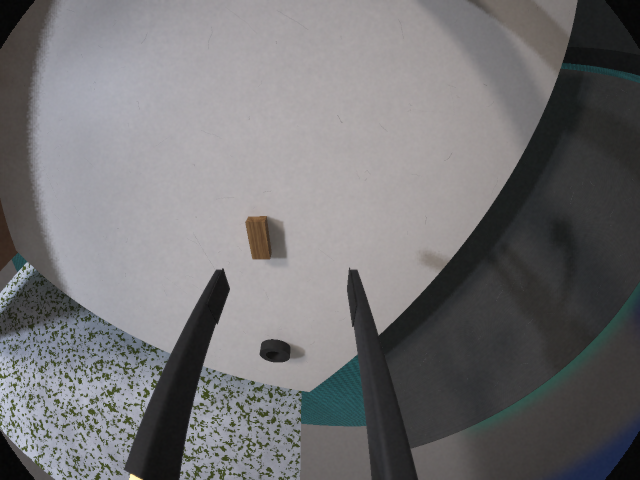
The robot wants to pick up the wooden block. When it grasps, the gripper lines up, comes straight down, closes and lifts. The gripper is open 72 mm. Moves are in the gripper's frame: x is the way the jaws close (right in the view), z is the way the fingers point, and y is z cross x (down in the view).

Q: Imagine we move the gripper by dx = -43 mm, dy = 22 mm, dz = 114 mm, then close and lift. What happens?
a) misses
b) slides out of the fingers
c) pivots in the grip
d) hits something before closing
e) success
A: e
